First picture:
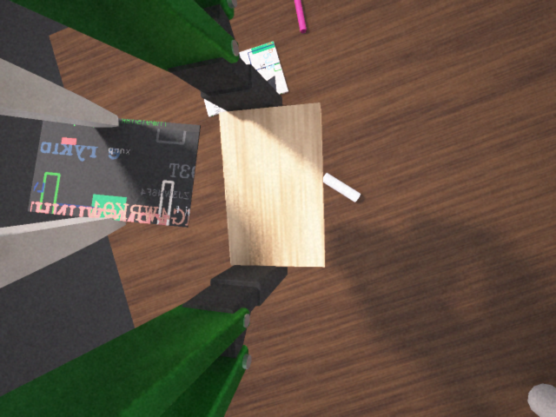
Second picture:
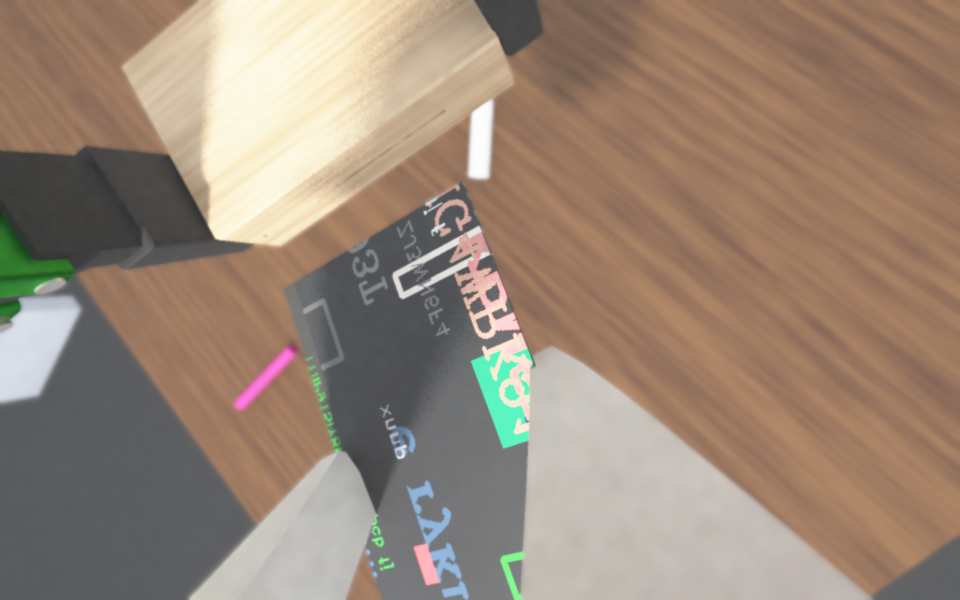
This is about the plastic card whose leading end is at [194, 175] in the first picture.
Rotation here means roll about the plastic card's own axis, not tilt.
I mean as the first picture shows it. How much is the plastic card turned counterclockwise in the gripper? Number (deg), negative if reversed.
-13
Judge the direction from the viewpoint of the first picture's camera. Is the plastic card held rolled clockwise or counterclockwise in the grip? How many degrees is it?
Clockwise, 13 degrees
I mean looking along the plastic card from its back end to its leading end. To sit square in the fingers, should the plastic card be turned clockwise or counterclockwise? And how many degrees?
Clockwise, 13 degrees
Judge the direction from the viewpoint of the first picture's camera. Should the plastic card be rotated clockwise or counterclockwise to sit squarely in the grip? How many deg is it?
Counterclockwise, 13 degrees
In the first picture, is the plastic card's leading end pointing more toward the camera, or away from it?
Toward
